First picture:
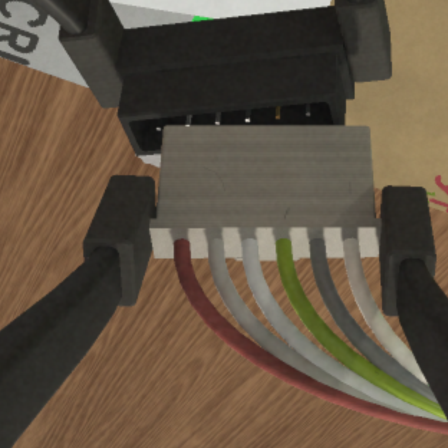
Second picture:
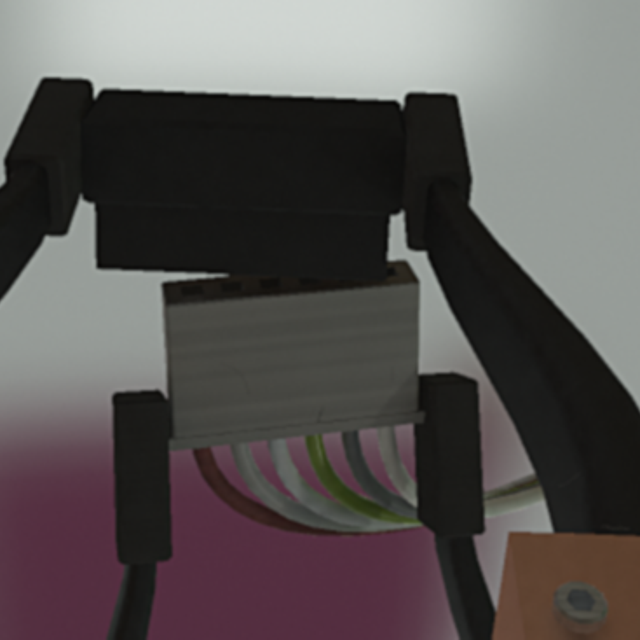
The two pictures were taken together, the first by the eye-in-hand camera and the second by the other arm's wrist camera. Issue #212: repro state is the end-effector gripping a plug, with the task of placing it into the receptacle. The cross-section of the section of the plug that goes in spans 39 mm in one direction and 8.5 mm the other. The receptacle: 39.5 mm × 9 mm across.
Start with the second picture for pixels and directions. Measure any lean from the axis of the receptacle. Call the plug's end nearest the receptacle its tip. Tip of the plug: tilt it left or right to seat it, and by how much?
Right by 3°

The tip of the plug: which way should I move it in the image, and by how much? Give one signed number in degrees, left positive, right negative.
-3°

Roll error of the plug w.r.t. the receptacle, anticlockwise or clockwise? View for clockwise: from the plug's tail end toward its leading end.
clockwise

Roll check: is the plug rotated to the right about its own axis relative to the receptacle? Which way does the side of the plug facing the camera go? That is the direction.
yes

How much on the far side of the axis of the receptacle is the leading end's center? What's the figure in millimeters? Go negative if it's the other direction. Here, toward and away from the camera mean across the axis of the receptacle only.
0
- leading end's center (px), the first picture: [267, 139]
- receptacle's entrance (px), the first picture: [231, 127]
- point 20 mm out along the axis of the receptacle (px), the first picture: [223, 208]
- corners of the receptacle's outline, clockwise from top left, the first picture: [127, 121], [328, 101], [335, 133], [141, 151]
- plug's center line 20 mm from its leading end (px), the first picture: [266, 222]
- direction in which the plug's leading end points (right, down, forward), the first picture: [-0.03, -0.81, 0.59]
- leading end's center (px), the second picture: [290, 281]
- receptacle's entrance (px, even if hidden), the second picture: [243, 259]
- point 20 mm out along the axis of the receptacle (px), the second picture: [240, 376]
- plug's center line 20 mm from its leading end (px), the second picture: [292, 396]
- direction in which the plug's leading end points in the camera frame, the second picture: [-0.01, -0.94, -0.33]
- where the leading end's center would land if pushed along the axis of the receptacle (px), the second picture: [291, 259]
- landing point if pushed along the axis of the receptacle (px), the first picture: [268, 125]
